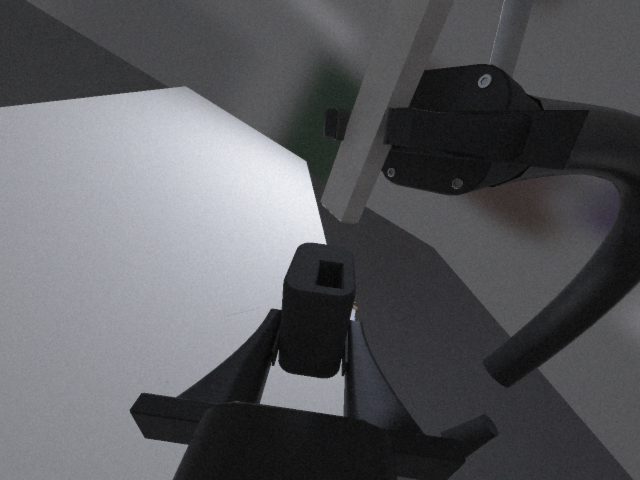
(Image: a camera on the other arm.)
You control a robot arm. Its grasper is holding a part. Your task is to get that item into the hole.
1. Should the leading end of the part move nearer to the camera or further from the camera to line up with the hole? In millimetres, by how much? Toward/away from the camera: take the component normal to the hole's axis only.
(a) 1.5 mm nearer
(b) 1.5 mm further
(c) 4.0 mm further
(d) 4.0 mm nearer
d
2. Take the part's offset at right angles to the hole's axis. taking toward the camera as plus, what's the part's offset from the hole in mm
-4.0 mm
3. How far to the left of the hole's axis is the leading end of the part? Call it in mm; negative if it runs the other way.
0.7
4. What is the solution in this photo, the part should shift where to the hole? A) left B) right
B
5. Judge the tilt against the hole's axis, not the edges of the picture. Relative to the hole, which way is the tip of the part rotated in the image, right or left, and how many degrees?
Left, 12 degrees
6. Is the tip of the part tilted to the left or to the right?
The tip is tilted to the left.
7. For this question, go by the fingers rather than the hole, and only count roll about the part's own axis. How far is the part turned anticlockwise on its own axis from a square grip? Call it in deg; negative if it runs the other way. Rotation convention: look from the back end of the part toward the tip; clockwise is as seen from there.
-14
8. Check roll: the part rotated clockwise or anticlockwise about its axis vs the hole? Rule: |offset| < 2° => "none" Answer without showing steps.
Anticlockwise
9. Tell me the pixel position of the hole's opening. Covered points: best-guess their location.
(330, 273)
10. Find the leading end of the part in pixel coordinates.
(337, 214)
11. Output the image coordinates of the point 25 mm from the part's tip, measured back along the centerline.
(362, 150)
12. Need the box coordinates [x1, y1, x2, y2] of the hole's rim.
[315, 260, 342, 288]
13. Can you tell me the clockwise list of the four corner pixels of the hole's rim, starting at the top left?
(320, 260), (342, 264), (342, 288), (315, 284)
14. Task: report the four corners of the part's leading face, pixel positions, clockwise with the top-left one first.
(323, 205), (334, 207), (352, 223), (341, 222)
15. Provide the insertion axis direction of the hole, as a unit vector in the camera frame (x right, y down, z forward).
[-0.13, 0.90, 0.42]
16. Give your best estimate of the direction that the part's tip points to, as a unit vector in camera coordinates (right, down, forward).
[-0.34, 0.85, 0.41]
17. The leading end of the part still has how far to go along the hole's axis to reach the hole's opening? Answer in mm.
24.4 mm
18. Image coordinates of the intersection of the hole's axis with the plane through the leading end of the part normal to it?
(338, 218)
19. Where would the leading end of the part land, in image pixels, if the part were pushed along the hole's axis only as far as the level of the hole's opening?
(329, 268)
